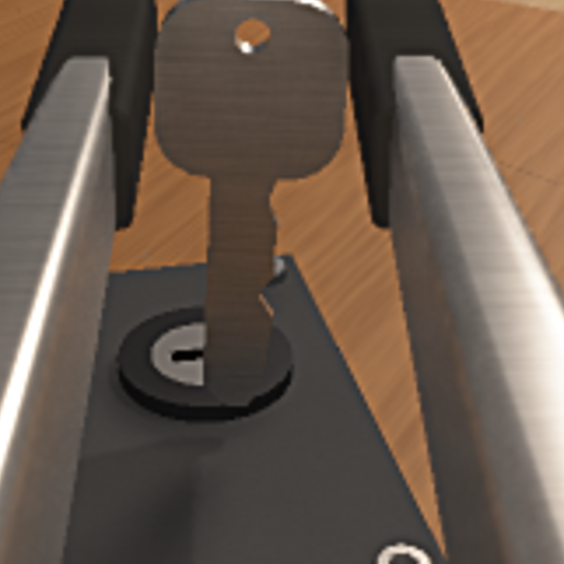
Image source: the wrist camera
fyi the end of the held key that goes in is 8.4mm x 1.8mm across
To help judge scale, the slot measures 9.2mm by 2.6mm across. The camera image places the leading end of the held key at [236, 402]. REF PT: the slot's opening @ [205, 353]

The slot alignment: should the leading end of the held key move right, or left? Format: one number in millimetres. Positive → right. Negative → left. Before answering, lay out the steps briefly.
Tip at [236, 402], slot at [205, 353]
Gap along the axis ≈ 2.5 mm
Pushed straight in, it lands at [236, 419]
Its miss has a component of 30.9 px right
Scale that way ≈ 7.77 px/mm
Offset = 30.9 / 7.77 = 4.0 mm
So: -4.0

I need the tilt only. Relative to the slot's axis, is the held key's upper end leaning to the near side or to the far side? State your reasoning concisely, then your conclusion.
Tip at [236, 402]
50 mm back along its center line: [253, 16]
If it were straight, that would be at [239, 21]
The difference has a component of 5.3 px to the far side
At about 3.1 px/mm, that's 5.3 / 3.1 = 1.7 mm
Its upper end leans asin(1.7 / 50) = 2° that way, so its tip points to the near side
So: Far side

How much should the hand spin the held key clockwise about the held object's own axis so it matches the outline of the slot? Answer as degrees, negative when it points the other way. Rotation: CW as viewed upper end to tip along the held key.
-13

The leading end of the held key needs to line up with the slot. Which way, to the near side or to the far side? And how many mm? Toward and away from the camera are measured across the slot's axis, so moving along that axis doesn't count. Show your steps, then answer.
Tip at [236, 402], slot at [205, 353]
Gap along the axis ≈ 2.5 mm
Pushed straight in, it lands at [236, 419]
Its miss has a component of 65.9 px to the near side
Scale that way ≈ 4.59 px/mm
Offset = 65.9 / 4.59 = 14.4 mm
So: Far side, 14.4 mm

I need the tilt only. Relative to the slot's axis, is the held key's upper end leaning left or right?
Right

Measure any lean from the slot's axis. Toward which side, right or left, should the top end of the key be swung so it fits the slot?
left

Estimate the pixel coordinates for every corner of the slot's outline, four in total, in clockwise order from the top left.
[170, 352], [237, 344], [241, 355], [173, 362]

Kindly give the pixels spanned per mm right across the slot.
7.5

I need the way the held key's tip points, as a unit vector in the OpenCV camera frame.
[-0.04, 0.95, 0.32]

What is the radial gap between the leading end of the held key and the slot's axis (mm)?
14.9 mm
